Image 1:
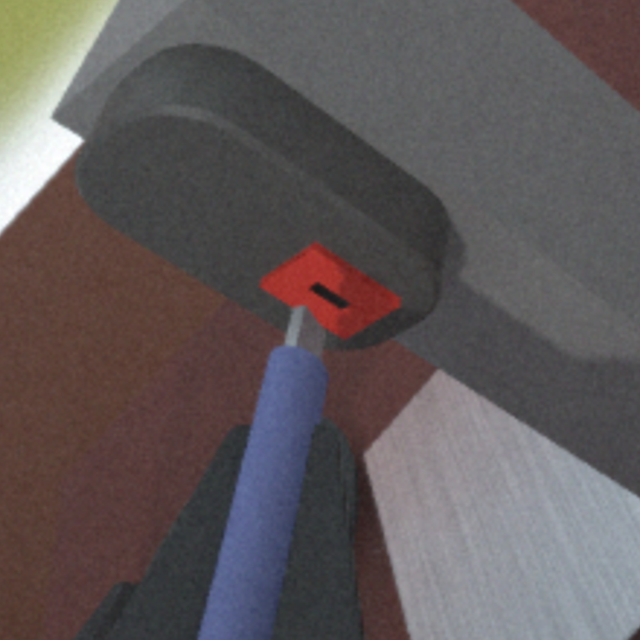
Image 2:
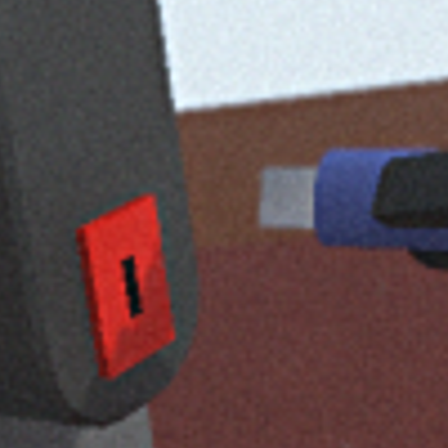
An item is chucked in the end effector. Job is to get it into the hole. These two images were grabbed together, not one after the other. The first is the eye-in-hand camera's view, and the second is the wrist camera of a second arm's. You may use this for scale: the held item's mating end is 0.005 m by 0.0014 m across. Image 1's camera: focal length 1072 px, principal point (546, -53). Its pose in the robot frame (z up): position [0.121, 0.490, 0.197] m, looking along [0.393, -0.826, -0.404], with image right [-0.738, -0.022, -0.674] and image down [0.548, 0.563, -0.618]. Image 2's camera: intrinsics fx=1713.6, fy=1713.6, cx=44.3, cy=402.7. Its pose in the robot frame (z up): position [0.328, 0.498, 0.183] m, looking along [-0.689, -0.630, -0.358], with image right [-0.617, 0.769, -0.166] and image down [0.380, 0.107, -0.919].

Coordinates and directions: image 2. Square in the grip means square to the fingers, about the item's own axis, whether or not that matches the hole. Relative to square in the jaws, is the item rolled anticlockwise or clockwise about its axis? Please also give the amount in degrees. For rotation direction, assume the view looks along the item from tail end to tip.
anticlockwise, 21°
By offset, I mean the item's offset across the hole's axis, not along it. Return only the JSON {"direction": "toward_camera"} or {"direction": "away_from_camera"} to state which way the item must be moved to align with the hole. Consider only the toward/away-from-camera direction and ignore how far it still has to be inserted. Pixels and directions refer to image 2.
{"direction": "toward_camera"}
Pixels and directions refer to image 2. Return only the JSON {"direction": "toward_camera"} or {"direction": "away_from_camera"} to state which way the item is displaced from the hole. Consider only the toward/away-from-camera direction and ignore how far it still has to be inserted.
{"direction": "away_from_camera"}
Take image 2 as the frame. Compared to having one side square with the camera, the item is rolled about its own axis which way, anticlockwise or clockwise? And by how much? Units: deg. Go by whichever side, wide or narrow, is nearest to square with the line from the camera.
Unclear from this view: somewhere between 25° clockwise and 6° anticlockwise. A closer look or another angle would help.
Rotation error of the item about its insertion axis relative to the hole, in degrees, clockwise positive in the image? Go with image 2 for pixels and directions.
+22
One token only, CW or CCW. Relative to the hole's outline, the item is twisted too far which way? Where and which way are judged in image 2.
CW
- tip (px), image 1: (310, 319)
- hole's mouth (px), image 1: (329, 296)
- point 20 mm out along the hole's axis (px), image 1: (294, 453)
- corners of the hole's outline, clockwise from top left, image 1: (307, 288), (317, 281), (352, 303), (341, 310)
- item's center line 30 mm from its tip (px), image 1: (244, 613)
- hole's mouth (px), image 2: (132, 287)
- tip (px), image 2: (265, 197)
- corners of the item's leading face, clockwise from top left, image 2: (263, 167), (271, 169), (267, 227), (259, 226)
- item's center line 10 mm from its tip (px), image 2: (369, 199)
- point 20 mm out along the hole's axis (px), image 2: (329, 302)
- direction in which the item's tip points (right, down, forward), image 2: [-0.79, -0.09, 0.61]
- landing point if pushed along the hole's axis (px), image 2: (167, 193)
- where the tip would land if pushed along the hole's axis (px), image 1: (328, 243)
